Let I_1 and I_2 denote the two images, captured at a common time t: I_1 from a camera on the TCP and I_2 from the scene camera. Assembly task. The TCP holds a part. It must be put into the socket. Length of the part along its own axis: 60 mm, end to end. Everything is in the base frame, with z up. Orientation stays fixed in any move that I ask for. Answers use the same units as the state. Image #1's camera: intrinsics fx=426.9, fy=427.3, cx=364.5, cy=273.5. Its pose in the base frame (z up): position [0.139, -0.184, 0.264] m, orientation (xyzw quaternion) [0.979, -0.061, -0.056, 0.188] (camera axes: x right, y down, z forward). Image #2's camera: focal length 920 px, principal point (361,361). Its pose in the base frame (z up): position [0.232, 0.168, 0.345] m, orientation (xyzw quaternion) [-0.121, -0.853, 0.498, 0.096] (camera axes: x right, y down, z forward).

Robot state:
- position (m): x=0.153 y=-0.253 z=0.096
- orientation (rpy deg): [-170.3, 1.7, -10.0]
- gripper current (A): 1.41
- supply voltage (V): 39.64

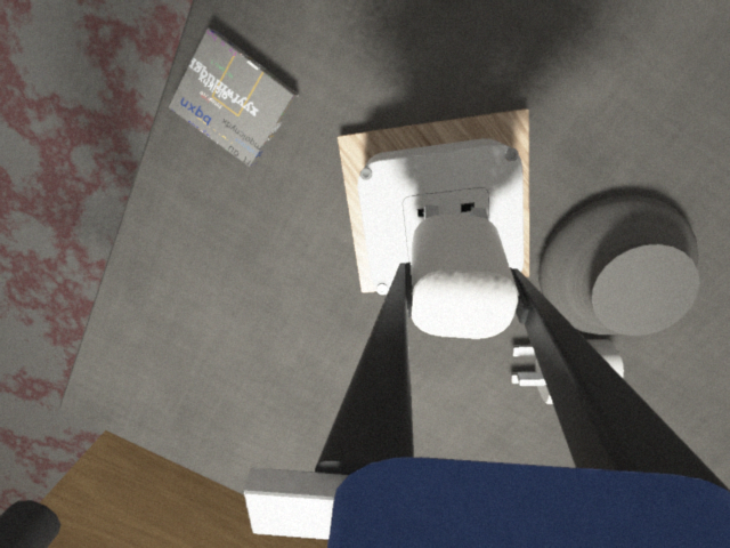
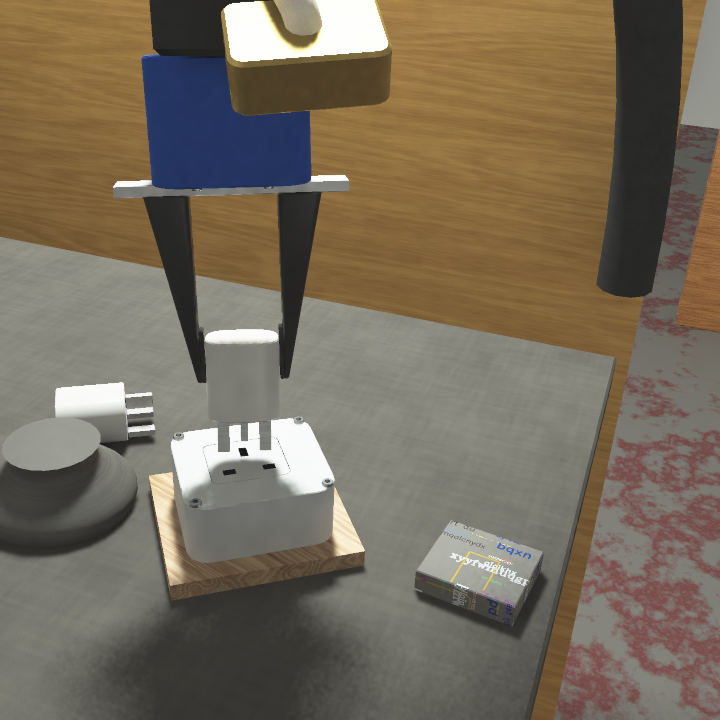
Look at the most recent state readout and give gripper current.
1.41 A
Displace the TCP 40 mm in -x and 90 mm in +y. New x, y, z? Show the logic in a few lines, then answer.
Now at x=0.153 y=-0.253 z=0.096
Move by x=-0.040 y=0.090 z=0.000
x: 0.153 - 0.040 = 0.113
y: -0.253 + 0.090 = -0.163
z: 0.096 + 0.000 = 0.096
Final answer: x=0.113 y=-0.163 z=0.096
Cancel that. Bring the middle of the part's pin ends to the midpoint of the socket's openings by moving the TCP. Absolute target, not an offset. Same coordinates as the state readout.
x=0.152 y=-0.257 z=0.083
